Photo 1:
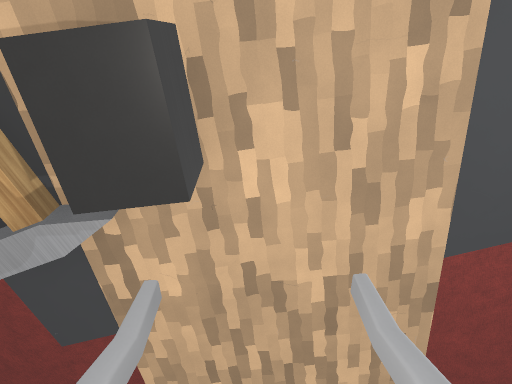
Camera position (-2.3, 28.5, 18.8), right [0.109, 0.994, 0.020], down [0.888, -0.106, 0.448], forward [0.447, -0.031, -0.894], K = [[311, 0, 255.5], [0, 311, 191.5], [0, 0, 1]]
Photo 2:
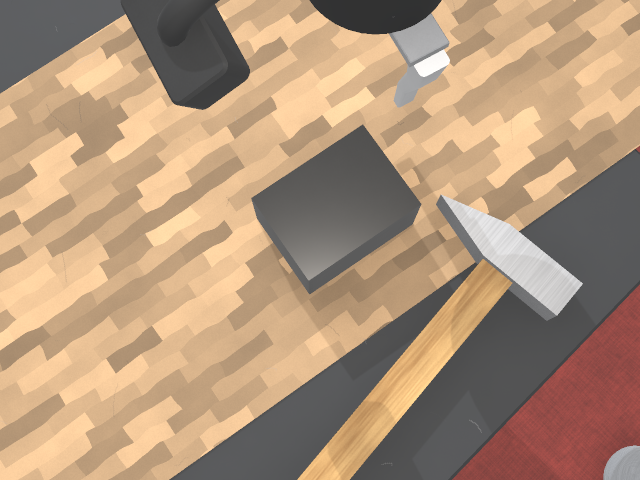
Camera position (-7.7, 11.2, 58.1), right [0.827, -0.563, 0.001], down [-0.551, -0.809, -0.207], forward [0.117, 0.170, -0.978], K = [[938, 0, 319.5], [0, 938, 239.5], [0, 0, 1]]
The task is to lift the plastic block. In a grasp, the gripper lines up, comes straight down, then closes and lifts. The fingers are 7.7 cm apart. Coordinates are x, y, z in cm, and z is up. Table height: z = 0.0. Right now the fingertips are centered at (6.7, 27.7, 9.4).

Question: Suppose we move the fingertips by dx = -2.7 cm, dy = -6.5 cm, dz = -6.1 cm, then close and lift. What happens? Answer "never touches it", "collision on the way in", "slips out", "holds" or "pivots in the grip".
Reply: holds

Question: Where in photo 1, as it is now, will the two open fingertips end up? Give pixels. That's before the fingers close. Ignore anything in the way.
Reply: (59, 182) and (200, 178)

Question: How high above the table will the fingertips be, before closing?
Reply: 3.3 cm

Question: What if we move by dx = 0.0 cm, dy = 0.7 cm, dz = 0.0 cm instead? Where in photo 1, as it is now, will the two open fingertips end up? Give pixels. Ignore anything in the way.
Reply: (177, 288) and (368, 282)

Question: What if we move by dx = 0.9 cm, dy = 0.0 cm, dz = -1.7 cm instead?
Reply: (174, 276) and (340, 271)

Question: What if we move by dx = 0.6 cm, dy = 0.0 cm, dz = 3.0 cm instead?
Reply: (141, 373) and (378, 365)

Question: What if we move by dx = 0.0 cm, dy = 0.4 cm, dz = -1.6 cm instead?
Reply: (177, 262) and (349, 257)
